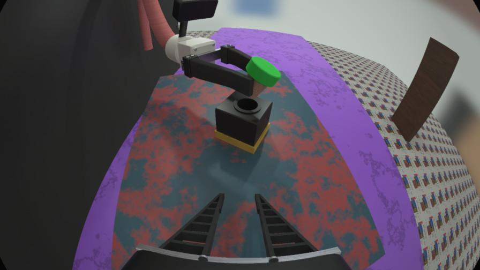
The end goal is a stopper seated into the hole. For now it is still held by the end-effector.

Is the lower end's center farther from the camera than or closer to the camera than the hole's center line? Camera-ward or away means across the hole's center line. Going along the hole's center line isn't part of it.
Closer
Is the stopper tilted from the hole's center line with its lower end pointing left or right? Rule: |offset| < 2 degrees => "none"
Left
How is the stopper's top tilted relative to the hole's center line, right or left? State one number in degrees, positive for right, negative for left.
+26
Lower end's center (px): (248, 92)
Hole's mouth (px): (247, 104)
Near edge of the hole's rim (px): (246, 110)
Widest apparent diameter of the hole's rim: 21 px
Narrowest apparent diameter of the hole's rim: 12 px
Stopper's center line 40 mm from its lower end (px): (266, 67)
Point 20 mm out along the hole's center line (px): (248, 91)
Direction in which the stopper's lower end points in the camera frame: [-0.48, 0.58, 0.66]
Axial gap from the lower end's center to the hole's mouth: 25.3 mm
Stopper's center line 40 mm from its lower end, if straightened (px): (251, 62)
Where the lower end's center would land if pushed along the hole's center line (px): (246, 108)
